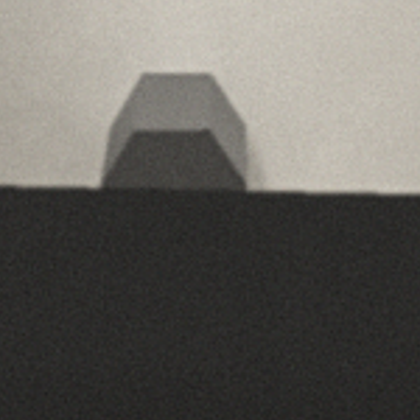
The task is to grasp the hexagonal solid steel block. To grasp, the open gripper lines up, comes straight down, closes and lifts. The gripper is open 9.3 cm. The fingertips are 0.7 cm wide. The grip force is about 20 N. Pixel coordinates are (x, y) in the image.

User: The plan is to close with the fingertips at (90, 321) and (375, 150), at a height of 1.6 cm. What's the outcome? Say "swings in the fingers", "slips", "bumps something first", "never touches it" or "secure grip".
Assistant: never touches it
